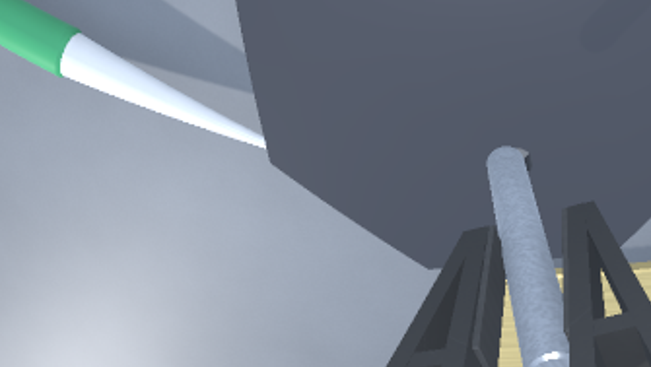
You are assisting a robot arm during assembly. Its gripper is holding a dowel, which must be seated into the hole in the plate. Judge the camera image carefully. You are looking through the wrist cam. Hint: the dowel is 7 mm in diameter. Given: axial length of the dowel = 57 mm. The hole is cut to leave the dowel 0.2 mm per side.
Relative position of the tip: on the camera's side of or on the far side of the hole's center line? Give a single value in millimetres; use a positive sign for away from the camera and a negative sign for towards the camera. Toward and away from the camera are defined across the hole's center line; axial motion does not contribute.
-7.5

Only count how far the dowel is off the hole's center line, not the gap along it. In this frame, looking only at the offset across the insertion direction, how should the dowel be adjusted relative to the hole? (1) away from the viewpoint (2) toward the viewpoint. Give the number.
1

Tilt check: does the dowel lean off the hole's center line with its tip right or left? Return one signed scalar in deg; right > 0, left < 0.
-4

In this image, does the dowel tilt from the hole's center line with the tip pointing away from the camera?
yes

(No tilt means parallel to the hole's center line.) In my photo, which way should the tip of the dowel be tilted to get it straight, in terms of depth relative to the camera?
Toward the camera
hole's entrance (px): (515, 163)
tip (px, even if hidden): (505, 161)
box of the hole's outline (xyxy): [497, 148, 532, 178]
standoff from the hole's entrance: 12.1 mm
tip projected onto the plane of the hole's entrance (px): (502, 132)
